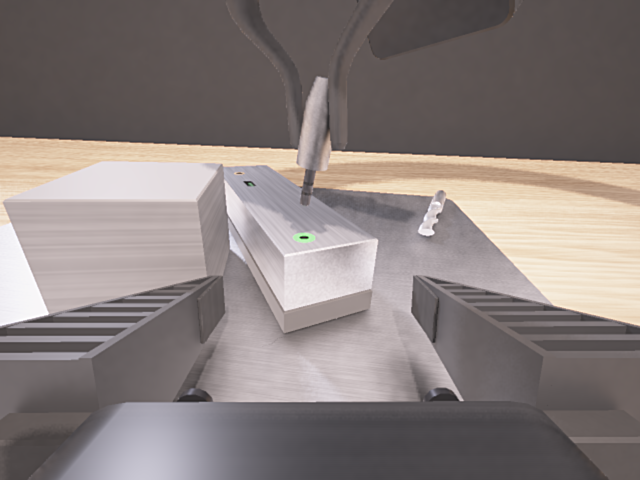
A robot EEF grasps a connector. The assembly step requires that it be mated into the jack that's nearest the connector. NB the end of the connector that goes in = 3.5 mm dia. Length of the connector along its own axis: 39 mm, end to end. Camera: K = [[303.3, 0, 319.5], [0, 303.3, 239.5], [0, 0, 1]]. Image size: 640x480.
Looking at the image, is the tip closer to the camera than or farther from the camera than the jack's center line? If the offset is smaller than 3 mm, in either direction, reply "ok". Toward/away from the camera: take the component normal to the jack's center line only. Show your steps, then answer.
Tip at (304, 204), jack at (304, 237)
Gap along the axis ≈ 13.1 mm
Pushed straight in, it lands at (303, 239)
Its miss has a component of 2.1 px closer to the camera
Scale that way ≈ 1.16 px/mm
Offset = 2.1 / 1.16 = 1.8 mm
So: ok
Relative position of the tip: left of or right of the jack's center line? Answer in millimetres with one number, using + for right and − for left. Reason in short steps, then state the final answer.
Tip at (304, 204), jack at (304, 237)
Gap along the axis ≈ 13.1 mm
Pushed straight in, it lands at (303, 239)
Its miss has a component of 0.7 px left
Scale that way ≈ 2.77 px/mm
Offset = 0.7 / 2.77 = 0.3 mm
So: -0.3
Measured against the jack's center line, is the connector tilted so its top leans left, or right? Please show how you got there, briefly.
Tip at (304, 204)
30 mm back along its center line: (321, 112)
If it were straight, that would be at (306, 109)
The difference has a component of 14.9 px right
At about 3.38 px/mm, that's 14.9 / 3.38 = 4.4 mm
Its top leans asin(4.4 / 30) = 8° that way, so its tip points left
So: right
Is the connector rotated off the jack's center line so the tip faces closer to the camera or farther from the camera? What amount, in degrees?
farther, 6°
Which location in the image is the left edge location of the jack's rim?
(299, 237)
